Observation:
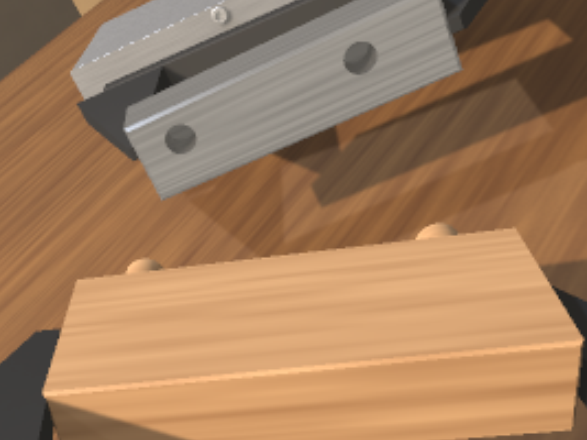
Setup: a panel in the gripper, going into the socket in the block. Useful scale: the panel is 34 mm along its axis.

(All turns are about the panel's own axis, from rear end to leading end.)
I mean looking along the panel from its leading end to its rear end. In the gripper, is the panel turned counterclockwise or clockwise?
clockwise

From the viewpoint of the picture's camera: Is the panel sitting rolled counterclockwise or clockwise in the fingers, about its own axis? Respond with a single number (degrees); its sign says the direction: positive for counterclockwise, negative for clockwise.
5
